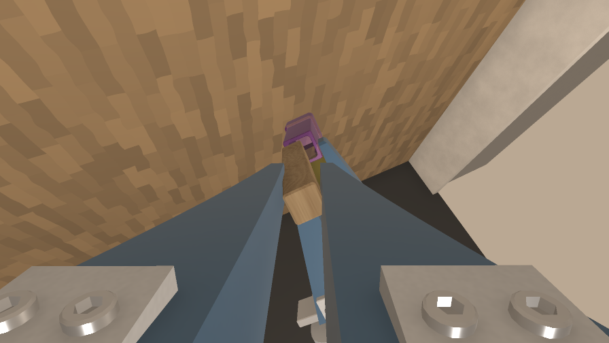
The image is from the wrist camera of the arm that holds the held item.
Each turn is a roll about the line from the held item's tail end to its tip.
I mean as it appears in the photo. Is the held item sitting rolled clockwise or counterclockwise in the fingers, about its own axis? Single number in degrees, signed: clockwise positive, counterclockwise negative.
-23.2

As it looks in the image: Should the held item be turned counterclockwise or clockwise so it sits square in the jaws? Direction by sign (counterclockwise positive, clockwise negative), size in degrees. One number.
-23.2
